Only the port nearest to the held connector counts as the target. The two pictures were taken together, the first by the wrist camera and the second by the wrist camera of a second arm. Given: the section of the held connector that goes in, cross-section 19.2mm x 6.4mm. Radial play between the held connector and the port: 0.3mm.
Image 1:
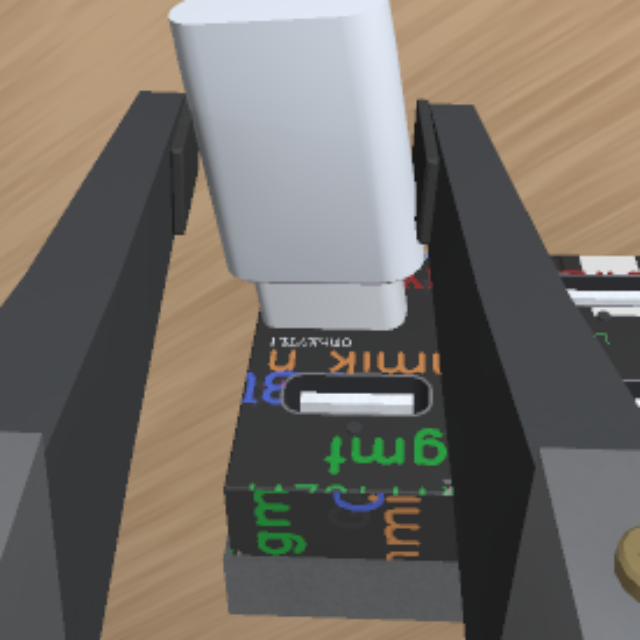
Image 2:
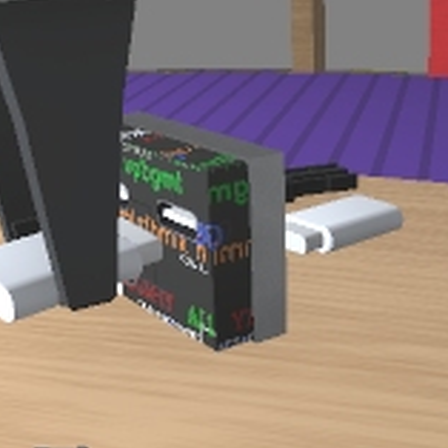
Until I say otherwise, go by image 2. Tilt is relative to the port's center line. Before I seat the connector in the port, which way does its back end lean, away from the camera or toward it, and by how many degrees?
Toward the camera, by 6 degrees.
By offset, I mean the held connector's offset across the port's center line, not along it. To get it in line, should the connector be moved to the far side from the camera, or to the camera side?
To the far side from the camera, 2.1 mm.
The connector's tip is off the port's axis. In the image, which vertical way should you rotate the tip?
Down
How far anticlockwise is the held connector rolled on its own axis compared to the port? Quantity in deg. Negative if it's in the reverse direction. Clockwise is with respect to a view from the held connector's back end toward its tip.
-9
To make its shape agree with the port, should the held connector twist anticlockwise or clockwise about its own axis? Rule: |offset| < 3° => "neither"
Anticlockwise
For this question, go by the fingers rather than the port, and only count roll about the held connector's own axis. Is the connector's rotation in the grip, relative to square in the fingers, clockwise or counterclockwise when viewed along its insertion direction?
Clockwise
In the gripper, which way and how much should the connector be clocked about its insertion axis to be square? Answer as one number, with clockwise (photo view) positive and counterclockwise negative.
-13°
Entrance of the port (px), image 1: [356, 394]
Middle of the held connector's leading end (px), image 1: [334, 314]
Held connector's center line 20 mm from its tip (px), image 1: [310, 186]
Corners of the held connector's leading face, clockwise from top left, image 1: [271, 297], [409, 299], [402, 332], [259, 328]
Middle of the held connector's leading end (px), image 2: [140, 238]
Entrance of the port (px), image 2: [176, 219]
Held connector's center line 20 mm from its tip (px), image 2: [73, 259]
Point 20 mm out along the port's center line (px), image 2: [109, 237]
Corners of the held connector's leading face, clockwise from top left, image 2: [117, 214], [163, 240], [163, 263], [117, 236]
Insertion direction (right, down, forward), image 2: [0.81, -0.33, 0.48]
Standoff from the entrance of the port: 1.27 cm
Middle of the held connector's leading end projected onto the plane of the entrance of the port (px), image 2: [182, 227]
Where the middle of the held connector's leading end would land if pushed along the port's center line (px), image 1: [337, 386]
